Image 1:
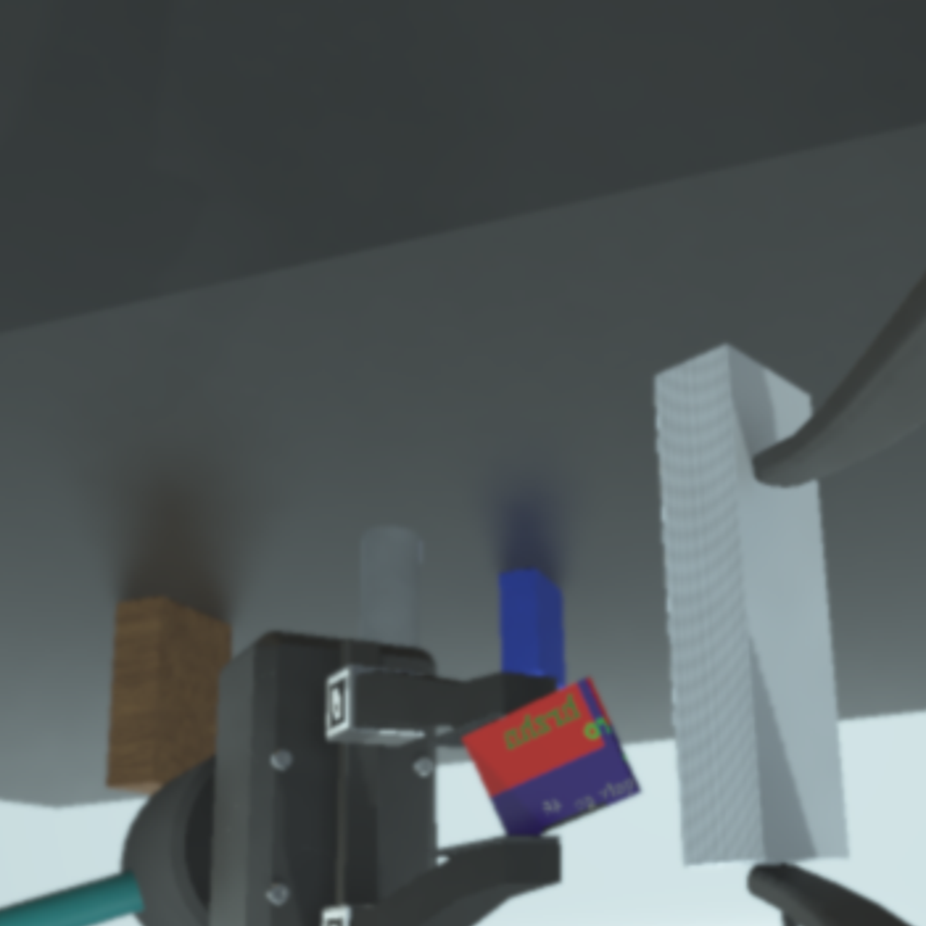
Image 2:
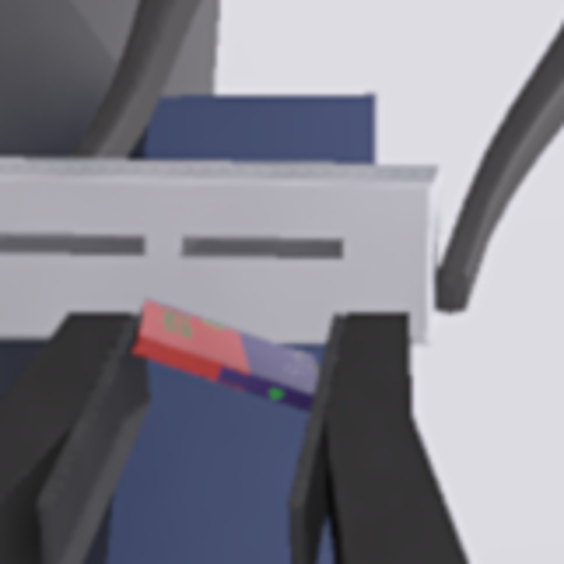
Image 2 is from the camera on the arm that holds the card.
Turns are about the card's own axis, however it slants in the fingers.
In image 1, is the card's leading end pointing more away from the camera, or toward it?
toward
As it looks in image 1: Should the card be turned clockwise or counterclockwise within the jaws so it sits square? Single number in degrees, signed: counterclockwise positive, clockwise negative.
-20.6
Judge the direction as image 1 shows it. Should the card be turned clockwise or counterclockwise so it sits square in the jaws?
clockwise
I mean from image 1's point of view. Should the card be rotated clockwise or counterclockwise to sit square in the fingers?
clockwise
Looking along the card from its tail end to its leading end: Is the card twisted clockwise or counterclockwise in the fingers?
clockwise
